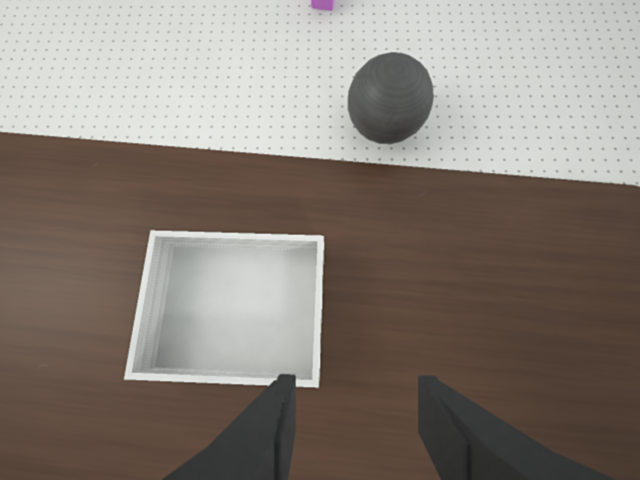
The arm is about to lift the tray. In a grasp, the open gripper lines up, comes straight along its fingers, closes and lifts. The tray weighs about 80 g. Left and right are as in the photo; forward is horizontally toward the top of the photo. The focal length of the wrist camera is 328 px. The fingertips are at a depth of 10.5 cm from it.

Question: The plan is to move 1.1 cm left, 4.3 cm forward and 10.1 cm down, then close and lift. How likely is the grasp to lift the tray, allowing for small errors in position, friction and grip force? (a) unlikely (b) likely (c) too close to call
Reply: a

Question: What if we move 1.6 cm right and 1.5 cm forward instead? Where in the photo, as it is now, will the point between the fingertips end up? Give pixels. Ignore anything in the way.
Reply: (404, 352)

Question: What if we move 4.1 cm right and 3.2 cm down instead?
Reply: (449, 386)
